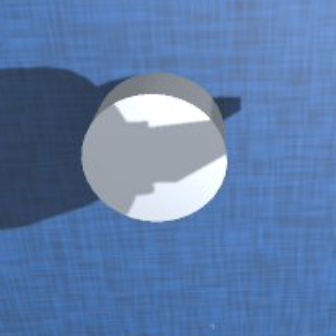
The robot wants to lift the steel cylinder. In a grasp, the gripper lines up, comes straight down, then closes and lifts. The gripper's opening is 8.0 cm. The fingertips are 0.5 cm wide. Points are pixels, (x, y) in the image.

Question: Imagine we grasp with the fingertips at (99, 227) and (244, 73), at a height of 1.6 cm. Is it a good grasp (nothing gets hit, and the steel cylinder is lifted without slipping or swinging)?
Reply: Yes
